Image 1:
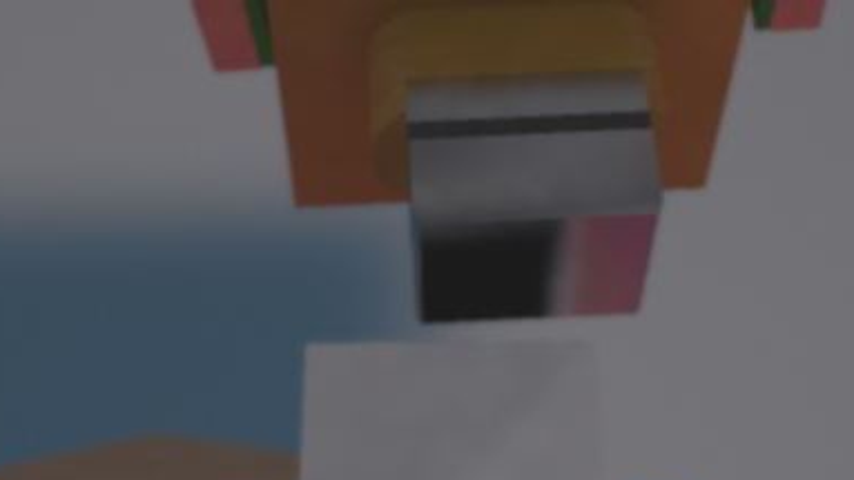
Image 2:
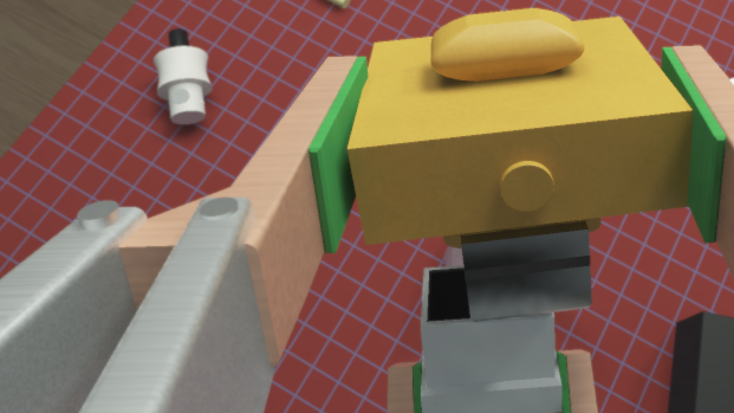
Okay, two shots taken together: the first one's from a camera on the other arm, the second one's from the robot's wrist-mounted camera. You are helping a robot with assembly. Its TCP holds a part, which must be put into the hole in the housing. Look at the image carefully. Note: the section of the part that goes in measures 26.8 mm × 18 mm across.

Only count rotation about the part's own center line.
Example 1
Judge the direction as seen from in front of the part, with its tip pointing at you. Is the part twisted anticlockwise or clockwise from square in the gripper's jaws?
Clockwise

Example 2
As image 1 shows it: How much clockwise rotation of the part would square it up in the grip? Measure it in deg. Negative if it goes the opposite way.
-5

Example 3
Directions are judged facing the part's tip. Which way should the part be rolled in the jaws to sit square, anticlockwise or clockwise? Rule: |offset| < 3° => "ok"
Anticlockwise

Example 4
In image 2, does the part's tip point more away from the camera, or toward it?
Away
